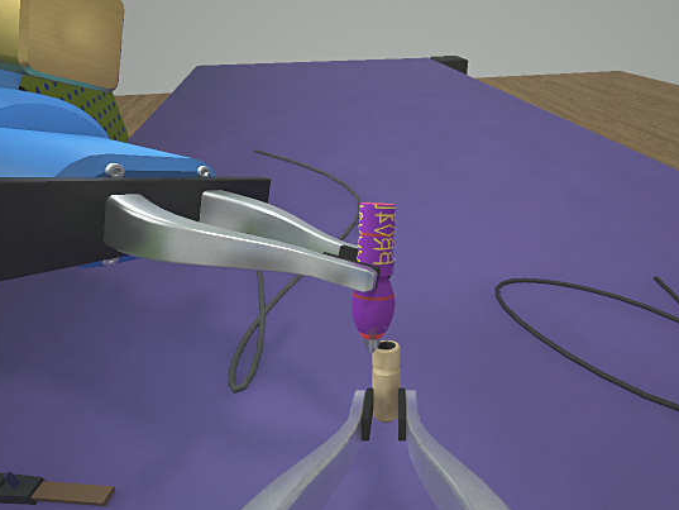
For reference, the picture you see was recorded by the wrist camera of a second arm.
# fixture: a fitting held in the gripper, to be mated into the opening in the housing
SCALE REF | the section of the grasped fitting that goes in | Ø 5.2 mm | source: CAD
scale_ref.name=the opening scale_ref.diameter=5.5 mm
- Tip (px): (371, 351)
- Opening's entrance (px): (386, 345)
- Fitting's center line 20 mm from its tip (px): (374, 285)
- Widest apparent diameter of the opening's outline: 18 px
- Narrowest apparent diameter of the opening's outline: 8 px
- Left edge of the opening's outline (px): (377, 345)
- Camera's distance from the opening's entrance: 12.4 cm
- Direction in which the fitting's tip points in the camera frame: [-0.05, 1.00, 0.08]
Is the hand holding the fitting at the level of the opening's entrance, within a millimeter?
Yes
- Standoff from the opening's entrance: 0.2 mm
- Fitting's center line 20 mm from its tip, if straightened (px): (370, 285)
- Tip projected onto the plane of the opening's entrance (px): (371, 352)
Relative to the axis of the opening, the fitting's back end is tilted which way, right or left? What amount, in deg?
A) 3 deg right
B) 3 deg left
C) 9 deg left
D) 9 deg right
A
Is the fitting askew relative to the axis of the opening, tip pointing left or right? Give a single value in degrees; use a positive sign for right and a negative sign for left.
-3
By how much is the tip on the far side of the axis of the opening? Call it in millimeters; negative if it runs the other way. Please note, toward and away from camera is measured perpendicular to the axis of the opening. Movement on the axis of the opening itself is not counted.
-4.3
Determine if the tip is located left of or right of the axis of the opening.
Left
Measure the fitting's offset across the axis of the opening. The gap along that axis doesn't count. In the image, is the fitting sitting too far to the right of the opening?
No
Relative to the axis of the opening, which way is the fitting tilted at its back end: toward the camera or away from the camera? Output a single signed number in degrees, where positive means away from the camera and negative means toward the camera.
2
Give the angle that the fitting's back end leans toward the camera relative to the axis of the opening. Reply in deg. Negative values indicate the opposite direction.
-2
